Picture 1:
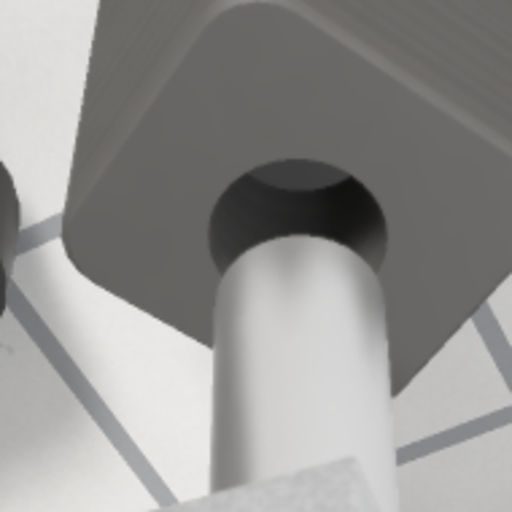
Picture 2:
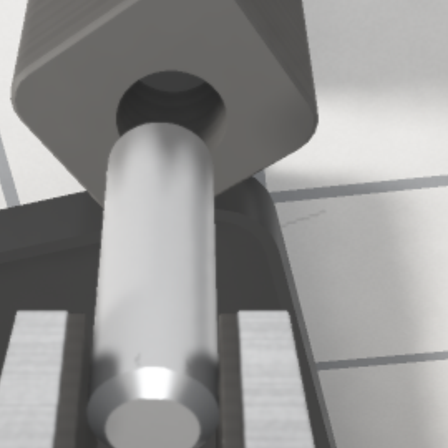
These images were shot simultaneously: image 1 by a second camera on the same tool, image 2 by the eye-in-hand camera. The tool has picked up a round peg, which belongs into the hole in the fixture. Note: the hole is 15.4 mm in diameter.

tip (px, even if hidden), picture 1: [299, 294]
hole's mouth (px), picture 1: [297, 239]
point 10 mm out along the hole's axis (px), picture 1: [296, 308]
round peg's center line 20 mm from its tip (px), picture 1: [302, 452]
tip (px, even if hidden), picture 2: [160, 159]
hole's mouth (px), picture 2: [171, 120]
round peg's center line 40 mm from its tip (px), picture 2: [154, 373]
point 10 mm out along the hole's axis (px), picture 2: [171, 163]
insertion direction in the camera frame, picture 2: [-0.01, -0.74, 0.67]
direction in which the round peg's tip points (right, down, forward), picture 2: [-0.01, -0.73, 0.69]
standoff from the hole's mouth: 10.2 mm
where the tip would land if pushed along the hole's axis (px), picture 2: [161, 115]
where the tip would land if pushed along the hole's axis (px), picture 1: [300, 223]
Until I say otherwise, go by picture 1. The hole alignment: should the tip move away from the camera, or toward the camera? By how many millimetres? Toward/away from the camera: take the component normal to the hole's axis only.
away, 1.5 mm
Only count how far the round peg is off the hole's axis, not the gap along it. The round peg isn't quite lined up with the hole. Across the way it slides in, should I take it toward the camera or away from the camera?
away
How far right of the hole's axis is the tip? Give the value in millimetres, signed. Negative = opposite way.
0.2
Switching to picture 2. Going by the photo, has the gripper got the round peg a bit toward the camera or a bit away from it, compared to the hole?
A bit toward the camera, 0.7 mm.
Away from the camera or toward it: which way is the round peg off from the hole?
toward
